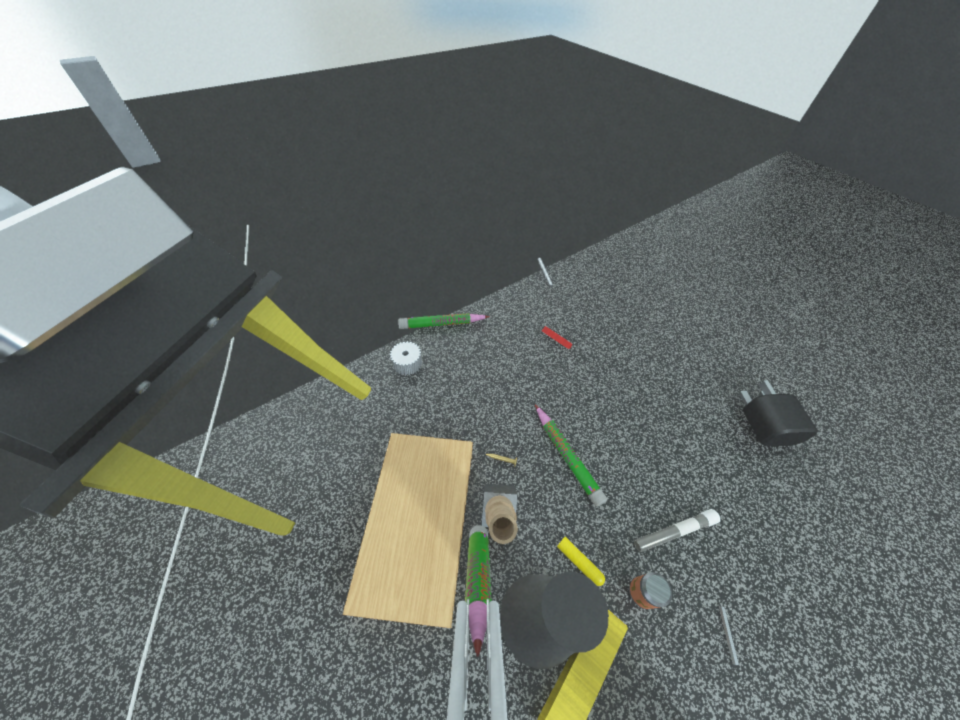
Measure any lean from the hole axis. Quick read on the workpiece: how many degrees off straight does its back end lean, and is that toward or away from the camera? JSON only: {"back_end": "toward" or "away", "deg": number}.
{"back_end": "away", "deg": 5}

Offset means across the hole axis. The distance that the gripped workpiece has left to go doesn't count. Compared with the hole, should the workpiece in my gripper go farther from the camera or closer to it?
It should go farther from the camera.

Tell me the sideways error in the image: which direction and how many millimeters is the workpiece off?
Left, 16.7 mm

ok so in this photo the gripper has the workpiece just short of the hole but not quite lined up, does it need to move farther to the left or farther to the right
farther to the right

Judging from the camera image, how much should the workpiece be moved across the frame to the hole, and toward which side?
16.7 mm toward the right
